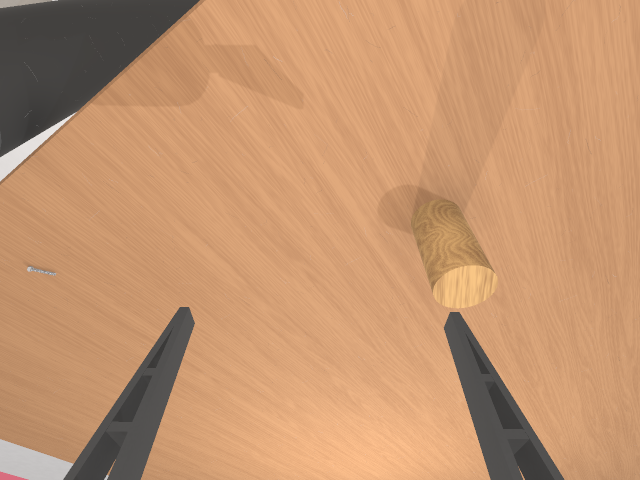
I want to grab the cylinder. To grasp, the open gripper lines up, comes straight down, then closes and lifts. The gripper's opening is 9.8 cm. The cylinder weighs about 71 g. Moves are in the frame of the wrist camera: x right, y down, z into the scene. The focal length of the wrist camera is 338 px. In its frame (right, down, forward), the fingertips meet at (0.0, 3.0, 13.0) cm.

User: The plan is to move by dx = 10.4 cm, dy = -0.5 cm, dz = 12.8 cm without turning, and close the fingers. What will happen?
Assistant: It's held firmly, and lifts cleanly.

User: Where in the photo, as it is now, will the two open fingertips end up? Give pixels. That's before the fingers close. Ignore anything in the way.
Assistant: (391, 271) and (520, 274)

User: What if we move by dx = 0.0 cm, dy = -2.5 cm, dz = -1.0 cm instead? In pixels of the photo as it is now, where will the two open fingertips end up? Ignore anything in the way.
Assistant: (181, 250) and (456, 254)

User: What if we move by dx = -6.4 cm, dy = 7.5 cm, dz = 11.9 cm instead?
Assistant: (166, 381) and (299, 384)
